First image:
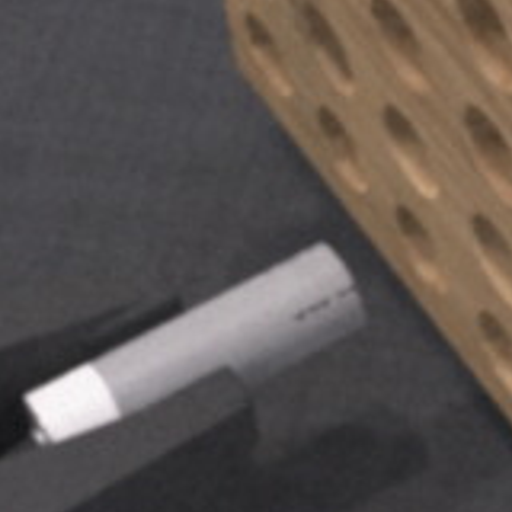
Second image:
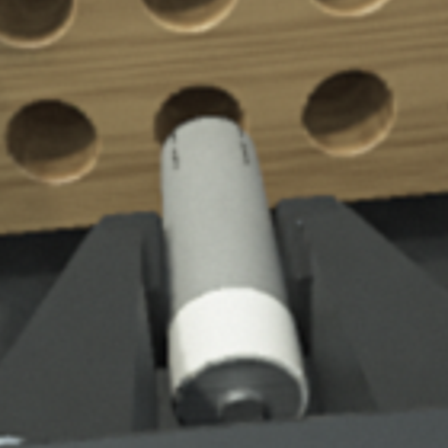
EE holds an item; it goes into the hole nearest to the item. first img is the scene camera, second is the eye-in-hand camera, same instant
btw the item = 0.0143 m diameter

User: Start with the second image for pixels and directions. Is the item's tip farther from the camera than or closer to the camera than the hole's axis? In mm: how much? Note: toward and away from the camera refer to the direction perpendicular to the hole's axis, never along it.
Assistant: Closer, 2.1 mm

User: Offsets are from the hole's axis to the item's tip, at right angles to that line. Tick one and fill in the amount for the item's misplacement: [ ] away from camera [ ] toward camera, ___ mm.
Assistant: Toward camera, 2.1 mm

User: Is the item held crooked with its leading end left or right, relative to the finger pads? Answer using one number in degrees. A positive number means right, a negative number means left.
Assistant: 0

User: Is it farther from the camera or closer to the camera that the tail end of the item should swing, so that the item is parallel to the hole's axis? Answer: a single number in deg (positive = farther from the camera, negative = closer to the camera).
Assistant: 0

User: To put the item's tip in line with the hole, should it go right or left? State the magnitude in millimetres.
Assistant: Left, 0.6 mm

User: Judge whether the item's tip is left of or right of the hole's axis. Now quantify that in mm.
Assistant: Right, 0.6 mm

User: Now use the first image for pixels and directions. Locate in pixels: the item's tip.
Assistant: [343, 284]

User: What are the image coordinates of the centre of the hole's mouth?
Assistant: [419, 248]

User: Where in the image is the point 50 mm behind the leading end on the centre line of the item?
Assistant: [46, 441]

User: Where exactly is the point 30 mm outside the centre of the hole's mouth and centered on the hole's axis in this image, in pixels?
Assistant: [251, 337]

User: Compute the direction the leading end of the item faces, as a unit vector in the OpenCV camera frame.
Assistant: [0.82, -0.44, 0.38]

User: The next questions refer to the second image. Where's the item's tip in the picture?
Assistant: [208, 159]

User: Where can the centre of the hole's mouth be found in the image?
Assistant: [200, 128]

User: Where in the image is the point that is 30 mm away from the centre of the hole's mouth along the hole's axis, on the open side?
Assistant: [213, 233]

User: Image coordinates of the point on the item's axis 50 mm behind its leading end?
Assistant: [240, 404]

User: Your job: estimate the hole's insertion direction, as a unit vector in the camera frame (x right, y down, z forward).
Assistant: [-0.05, -0.59, 0.80]

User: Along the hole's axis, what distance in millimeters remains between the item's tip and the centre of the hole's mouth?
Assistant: 14.0 mm

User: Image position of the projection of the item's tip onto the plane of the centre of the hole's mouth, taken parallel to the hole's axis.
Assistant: [203, 116]

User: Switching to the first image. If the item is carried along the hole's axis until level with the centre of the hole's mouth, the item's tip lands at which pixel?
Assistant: [420, 242]

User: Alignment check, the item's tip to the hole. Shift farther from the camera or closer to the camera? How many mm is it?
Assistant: Farther, 2.1 mm

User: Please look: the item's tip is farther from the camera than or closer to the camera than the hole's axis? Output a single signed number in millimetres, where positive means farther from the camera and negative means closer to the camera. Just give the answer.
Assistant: -2.1
